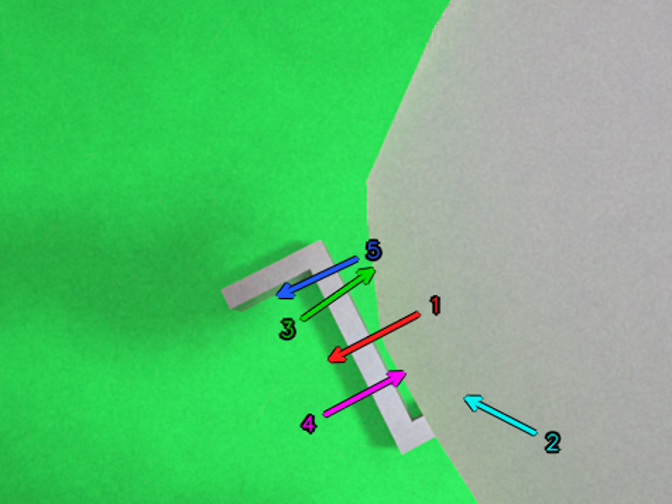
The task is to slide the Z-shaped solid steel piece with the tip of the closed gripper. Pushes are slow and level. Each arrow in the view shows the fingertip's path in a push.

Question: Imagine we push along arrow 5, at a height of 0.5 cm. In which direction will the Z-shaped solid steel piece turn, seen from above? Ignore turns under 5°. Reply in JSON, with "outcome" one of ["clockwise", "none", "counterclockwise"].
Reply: {"outcome": "counterclockwise"}
